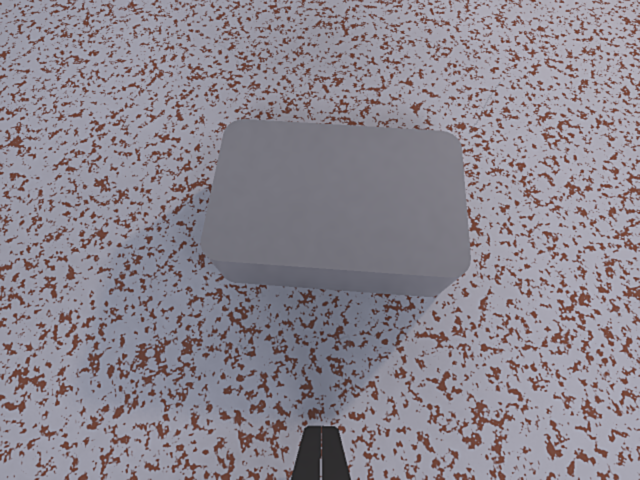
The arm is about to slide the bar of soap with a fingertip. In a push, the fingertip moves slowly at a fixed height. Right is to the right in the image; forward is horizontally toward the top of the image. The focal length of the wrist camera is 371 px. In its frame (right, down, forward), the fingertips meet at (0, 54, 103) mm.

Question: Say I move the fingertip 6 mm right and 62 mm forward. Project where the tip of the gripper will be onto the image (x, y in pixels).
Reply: (337, 231)

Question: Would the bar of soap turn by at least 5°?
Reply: No
